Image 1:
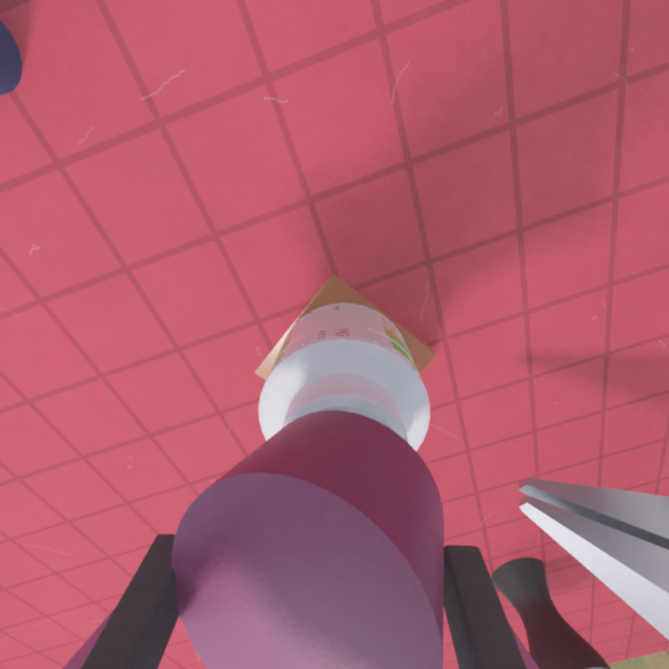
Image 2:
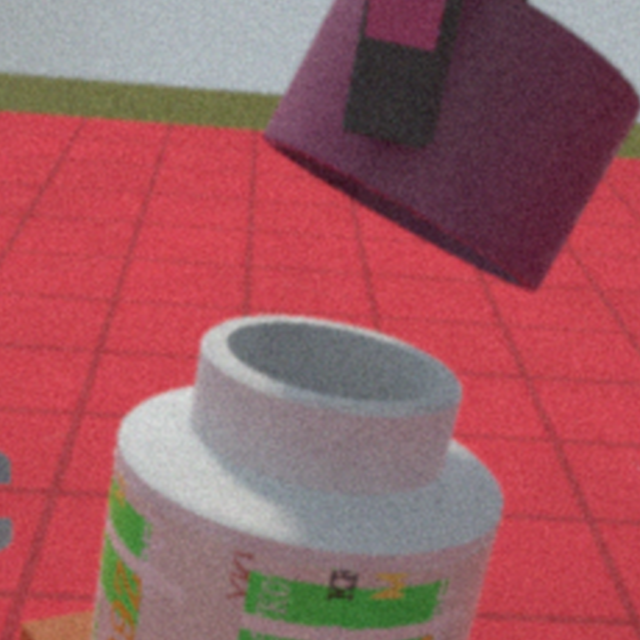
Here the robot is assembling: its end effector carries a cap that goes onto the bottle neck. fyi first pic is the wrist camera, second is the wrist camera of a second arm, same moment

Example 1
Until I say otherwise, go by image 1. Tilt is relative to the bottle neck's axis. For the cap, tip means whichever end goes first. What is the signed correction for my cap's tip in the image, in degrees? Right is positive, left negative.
-17°
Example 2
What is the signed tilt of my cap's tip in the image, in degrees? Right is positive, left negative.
17°
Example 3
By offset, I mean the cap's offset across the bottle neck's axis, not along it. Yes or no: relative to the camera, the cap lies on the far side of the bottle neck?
No
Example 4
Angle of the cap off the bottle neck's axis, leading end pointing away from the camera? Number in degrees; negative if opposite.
15
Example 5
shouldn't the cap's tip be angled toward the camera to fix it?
yes
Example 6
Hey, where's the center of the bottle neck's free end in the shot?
(343, 451)
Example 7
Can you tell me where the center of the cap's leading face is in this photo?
(343, 502)
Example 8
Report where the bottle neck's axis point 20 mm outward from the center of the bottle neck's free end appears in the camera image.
(343, 500)
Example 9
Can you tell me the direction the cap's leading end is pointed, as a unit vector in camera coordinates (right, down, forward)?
[0.32, -0.11, 0.94]
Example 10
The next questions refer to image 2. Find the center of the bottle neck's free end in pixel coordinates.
(334, 359)
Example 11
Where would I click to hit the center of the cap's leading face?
(399, 217)
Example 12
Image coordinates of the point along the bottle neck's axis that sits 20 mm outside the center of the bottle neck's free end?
(357, 244)
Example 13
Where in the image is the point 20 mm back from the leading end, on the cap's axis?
(461, 104)
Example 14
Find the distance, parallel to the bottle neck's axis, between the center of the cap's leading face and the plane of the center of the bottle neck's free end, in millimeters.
25.9 mm
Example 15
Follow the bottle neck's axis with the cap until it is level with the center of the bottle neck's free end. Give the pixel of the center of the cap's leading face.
(366, 368)
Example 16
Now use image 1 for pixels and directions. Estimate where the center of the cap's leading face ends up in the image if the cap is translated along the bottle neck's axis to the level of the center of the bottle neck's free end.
(343, 437)
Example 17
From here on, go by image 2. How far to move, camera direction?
1.2 mm away from the camera.
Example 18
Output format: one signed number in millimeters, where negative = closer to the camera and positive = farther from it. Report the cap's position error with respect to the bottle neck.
-1.2
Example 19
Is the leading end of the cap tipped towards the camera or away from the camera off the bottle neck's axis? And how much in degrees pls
15° towards
